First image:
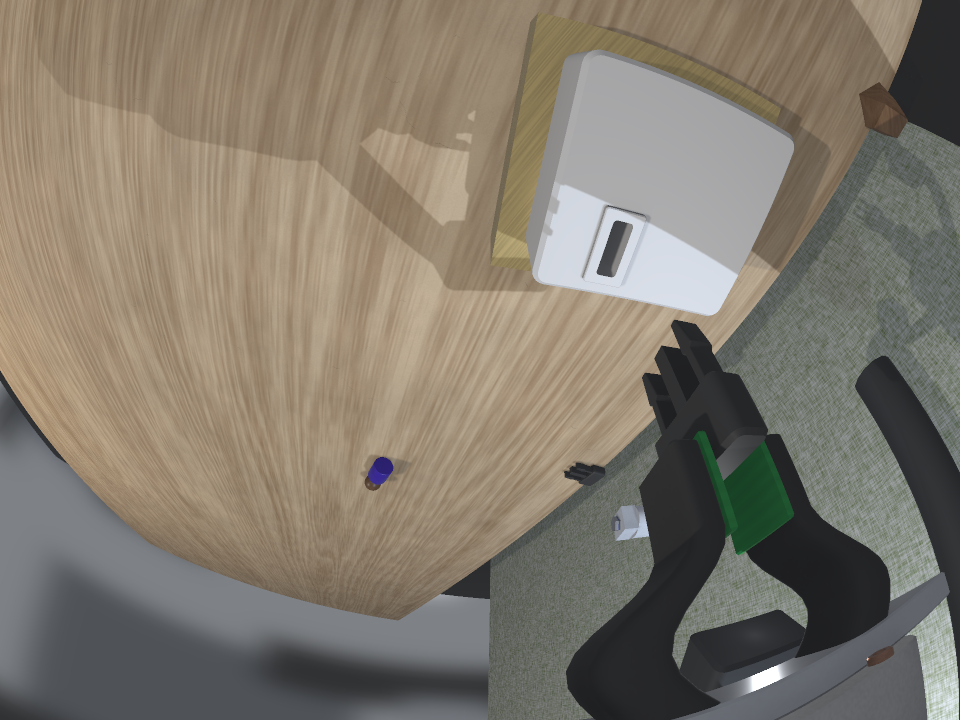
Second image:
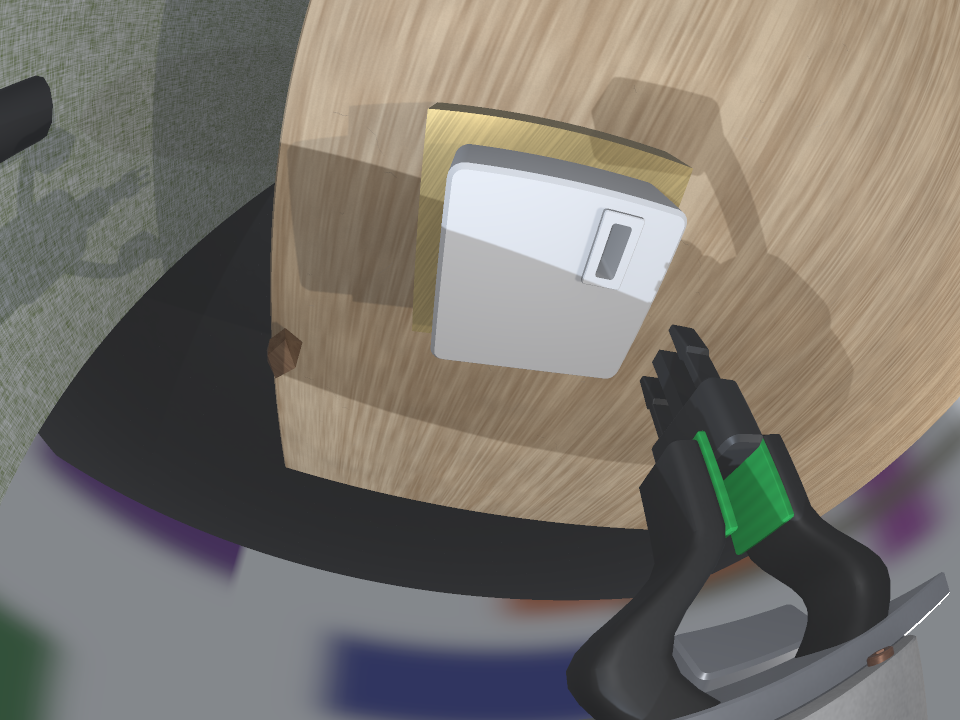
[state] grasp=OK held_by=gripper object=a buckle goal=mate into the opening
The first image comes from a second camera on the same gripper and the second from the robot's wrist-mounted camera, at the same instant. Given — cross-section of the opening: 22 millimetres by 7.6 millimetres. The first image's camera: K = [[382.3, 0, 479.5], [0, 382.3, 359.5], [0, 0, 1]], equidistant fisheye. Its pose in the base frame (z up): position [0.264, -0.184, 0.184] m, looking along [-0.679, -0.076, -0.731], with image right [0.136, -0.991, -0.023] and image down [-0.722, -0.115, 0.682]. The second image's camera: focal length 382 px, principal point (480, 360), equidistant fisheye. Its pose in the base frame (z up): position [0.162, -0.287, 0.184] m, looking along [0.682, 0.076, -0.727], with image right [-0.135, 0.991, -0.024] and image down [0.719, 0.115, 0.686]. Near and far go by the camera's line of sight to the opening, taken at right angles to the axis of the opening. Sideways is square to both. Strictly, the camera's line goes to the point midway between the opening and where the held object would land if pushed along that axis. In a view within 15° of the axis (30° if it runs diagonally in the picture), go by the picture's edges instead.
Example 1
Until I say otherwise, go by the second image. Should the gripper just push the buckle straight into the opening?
Yes. It's lined up and straight, so slide it straight in.
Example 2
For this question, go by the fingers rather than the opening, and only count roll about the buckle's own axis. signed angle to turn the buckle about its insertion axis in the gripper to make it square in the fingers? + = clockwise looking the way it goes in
-7°
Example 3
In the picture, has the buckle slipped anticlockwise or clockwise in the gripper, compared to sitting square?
clockwise
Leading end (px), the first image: (668, 352)
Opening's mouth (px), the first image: (614, 249)
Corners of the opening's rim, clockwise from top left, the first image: (614, 219), (634, 224), (614, 278), (595, 274)
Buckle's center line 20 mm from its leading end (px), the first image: (696, 416)
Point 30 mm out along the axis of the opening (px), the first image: (641, 297)
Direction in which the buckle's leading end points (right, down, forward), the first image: [0.02, -0.68, 0.73]
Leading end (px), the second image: (666, 356)
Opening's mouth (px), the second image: (613, 252)
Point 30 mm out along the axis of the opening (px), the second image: (639, 301)
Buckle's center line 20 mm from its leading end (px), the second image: (693, 420)
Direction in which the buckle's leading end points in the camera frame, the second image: [0.02, -0.69, 0.72]
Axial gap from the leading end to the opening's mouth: 53.5 mm
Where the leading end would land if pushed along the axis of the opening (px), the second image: (613, 252)
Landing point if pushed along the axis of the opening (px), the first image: (614, 250)
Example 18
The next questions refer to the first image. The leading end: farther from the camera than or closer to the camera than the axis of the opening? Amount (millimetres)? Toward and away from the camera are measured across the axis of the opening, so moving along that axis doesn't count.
0.0 mm
